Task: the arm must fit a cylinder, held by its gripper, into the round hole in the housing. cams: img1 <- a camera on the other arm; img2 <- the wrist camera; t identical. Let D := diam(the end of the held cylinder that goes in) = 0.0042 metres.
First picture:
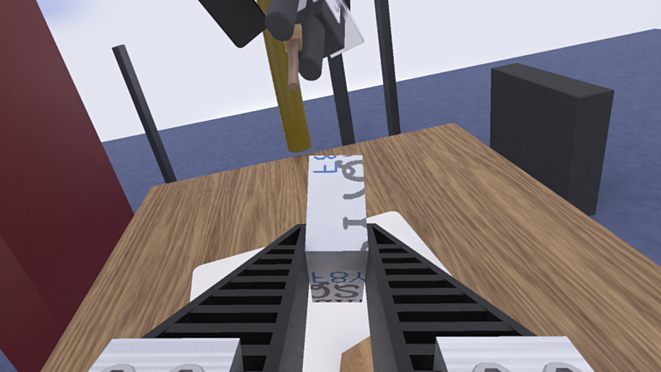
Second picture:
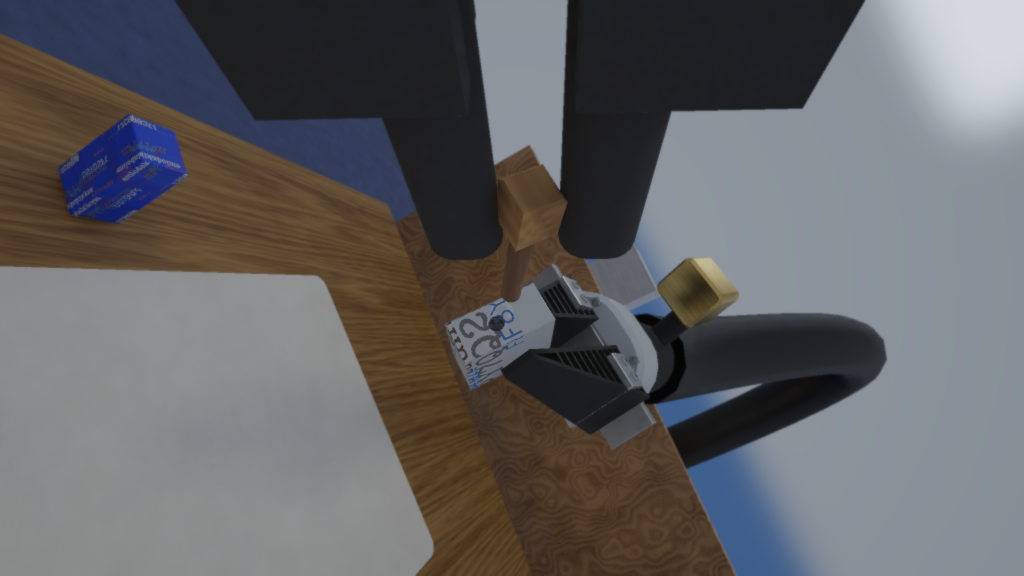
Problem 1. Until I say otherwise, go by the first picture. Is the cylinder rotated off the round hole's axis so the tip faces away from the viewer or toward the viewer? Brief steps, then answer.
Tip at [293, 86]
30 mm back along its center line: [293, 40]
If it were straight, that would be at [297, 44]
The difference has a component of 4.1 px toward the viewer
At about 1.95 px/mm, that's 4.1 / 1.95 = 2.1 mm
Its back end leans asin(2.1 / 30) = 4° that way, so its tip points away from the viewer
=> away

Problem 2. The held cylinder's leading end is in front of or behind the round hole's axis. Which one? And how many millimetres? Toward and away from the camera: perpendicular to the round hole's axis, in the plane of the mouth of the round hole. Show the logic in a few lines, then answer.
The first picture: tip at [293, 86], round hole at [336, 192]
The second picture: tip at [510, 293], round hole at [496, 323]
Let g be the gap along the axis, d the offset away from the first picture's camera, and s the offset to the right in the first picture
s ≈ -16.7 mm
In the first picture it looks 43.7 mm out along the axis: 0.8 g - 0.59 d - 0.05 s = 43.7
In the second picture it looks 3.4 mm across the axis (right is positive): -0.88 d - 0.47 s = 3.4
Solving: g = 57.3 mm, d = 5.1 mm
=> 5.1 mm behind

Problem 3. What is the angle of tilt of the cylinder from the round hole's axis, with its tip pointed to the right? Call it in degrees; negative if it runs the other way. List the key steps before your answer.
Tip at [293, 86]
30 mm back along its center line: [293, 40]
If it were straight, that would be at [297, 44]
The difference has a component of 4.0 px to the left
At about 2.2 px/mm, that's 4.0 / 2.2 = 1.8 mm
Its back end leans asin(1.8 / 30) = 3° that way, so its tip points to the right
=> 3

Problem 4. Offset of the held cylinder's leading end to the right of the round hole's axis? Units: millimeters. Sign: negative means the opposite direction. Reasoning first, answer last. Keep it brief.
Tip at [293, 86], round hole at [336, 192]
Gap along the axis ≈ 57.0 mm
Pushed straight in, it lands at [283, 199]
Its miss has a component of 51.8 px to the left
Scale that way ≈ 3.1 px/mm
Offset = 51.8 / 3.1 = 16.7 mm
=> -16.7
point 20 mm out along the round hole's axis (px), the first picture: [335, 145]
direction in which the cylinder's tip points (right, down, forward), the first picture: [0.06, 0.84, -0.54]
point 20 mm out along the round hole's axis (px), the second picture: [494, 296]
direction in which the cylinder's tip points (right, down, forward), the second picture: [-0.10, 0.44, 0.89]
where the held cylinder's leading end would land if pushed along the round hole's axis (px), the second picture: [510, 373]

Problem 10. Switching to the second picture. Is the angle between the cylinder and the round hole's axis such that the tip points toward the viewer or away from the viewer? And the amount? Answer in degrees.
1° away

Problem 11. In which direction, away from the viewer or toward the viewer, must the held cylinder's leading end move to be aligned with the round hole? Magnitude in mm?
17.0 mm away
